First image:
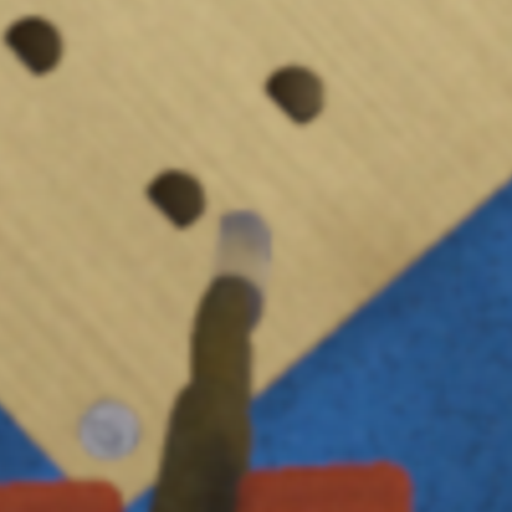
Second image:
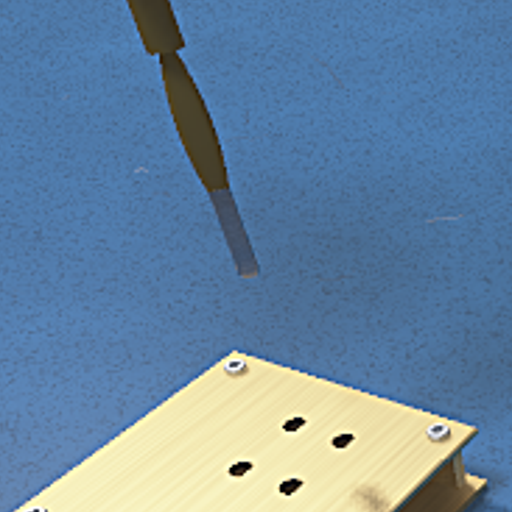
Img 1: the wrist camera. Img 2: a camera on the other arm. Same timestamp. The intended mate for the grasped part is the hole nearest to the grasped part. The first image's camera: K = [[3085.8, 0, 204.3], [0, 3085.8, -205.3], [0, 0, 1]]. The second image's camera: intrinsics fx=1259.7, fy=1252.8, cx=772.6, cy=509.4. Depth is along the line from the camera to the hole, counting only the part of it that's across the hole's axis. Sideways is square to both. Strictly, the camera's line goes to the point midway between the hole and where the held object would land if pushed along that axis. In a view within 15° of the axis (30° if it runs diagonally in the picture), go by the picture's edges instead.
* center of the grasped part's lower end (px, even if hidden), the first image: [241, 235]
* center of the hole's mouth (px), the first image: [294, 95]
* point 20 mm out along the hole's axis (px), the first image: [265, 170]
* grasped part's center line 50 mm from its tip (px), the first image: [201, 489]
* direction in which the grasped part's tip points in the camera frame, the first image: [0.05, -0.09, 0.99]
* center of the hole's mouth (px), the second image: [295, 424]
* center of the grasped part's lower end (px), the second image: [250, 275]
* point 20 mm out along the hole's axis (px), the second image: [271, 342]
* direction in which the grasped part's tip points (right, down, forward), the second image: [0.07, 0.77, 0.63]
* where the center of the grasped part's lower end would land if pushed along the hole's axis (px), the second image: [294, 424]
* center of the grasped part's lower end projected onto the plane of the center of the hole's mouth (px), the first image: [295, 94]
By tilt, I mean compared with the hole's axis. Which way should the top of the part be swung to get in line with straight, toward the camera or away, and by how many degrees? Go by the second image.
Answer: Toward the camera, 5°
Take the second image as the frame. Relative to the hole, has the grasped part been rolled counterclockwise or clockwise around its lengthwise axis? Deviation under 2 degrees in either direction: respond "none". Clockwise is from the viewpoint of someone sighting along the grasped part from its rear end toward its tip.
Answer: clockwise
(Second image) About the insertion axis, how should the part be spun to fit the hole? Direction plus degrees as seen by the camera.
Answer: CCW 39°
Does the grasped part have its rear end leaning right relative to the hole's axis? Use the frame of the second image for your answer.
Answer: no
